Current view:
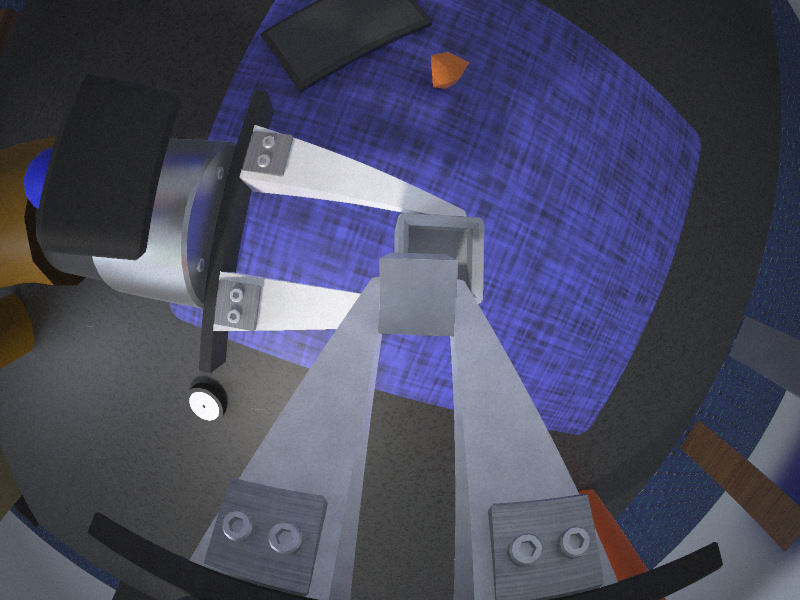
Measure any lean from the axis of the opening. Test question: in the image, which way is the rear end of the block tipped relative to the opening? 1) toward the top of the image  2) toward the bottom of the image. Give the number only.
2
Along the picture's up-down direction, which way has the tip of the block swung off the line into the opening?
Upward
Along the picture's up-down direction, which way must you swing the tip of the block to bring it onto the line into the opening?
Downward
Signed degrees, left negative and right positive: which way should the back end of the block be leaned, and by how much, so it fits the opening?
+7°
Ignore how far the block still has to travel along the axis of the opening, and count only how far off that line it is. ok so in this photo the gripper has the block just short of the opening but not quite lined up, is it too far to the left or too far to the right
too far to the left
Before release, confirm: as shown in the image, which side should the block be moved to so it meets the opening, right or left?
Right
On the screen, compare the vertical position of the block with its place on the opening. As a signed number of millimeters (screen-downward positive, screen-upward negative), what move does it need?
-8.3 mm
